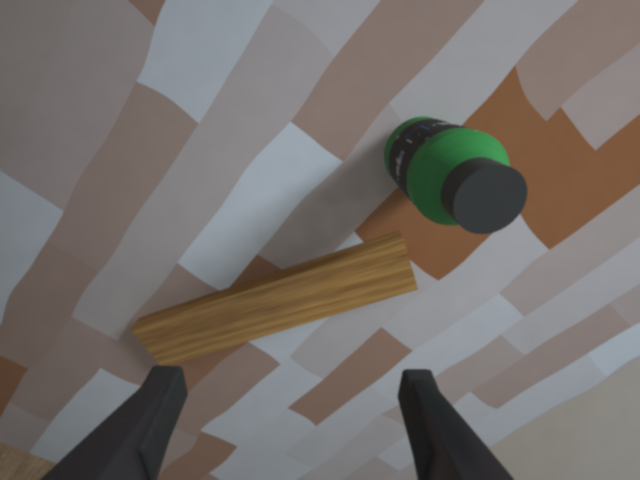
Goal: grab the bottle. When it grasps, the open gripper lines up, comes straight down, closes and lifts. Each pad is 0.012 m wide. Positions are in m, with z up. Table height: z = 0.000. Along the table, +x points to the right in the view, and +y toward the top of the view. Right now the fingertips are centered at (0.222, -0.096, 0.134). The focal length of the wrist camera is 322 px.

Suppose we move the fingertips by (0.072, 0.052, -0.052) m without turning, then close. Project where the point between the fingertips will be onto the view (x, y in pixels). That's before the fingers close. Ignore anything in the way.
(469, 188)

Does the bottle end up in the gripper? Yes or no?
Yes

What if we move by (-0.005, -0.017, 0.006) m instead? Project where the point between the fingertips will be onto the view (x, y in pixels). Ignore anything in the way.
(281, 430)

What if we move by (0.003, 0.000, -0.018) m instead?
(304, 342)

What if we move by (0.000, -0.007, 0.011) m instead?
(292, 427)
